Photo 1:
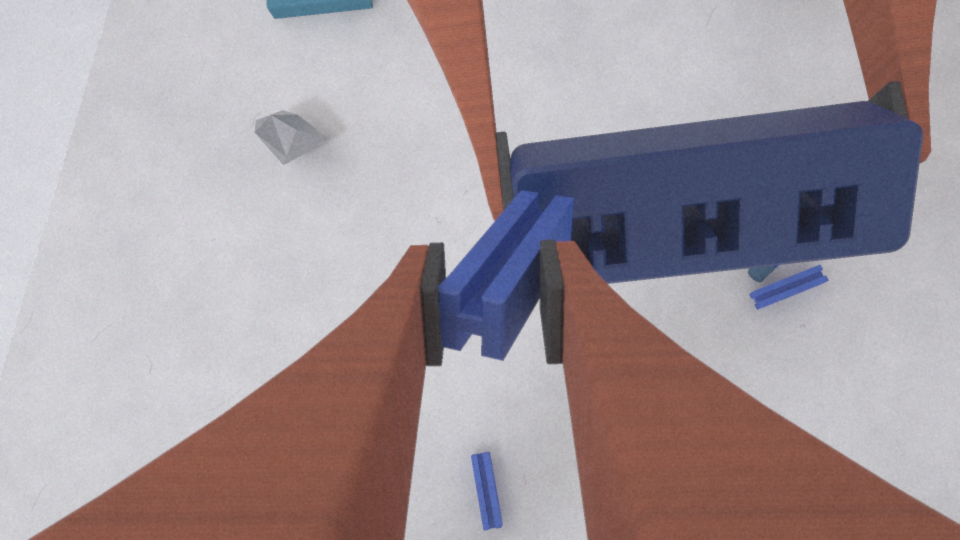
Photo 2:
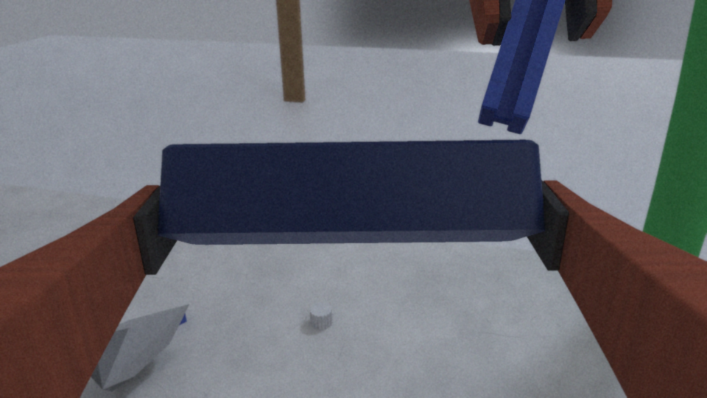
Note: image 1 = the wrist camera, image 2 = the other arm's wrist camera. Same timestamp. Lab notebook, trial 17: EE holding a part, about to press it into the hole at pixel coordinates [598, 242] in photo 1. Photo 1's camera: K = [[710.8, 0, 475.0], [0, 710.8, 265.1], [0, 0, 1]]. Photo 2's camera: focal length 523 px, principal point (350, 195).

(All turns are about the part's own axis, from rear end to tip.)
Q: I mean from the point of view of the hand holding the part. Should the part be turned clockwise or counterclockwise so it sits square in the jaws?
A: Counterclockwise

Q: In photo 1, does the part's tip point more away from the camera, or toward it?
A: Away

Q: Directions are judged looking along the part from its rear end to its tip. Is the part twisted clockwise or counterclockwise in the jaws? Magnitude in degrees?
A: 2° clockwise

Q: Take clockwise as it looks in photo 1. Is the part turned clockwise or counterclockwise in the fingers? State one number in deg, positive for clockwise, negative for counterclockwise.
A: 2

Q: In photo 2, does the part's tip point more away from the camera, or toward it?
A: Toward
